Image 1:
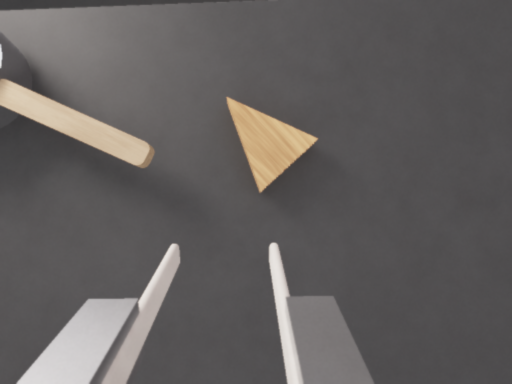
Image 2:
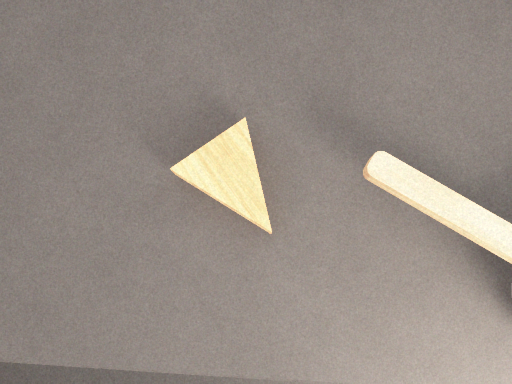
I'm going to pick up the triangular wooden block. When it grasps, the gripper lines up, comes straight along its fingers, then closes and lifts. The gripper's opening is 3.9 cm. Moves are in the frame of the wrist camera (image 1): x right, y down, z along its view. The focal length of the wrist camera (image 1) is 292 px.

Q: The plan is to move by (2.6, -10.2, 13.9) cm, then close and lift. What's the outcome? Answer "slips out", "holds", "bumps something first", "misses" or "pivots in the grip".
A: misses

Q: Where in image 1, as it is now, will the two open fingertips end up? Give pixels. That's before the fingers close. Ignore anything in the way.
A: (248, 109) and (291, 110)
